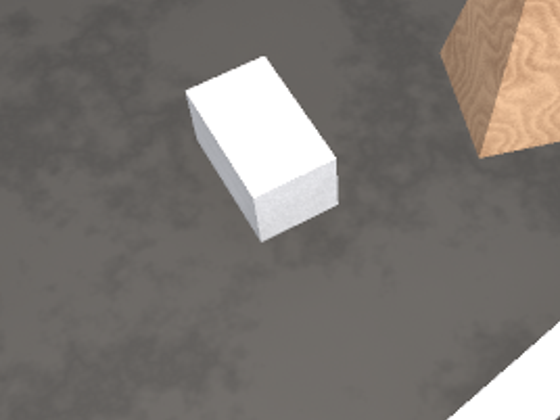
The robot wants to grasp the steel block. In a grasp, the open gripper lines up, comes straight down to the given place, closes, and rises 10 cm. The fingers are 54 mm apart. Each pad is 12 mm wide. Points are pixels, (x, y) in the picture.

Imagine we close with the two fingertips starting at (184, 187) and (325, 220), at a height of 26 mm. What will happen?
A finger catches its edge, and pushes it aside.
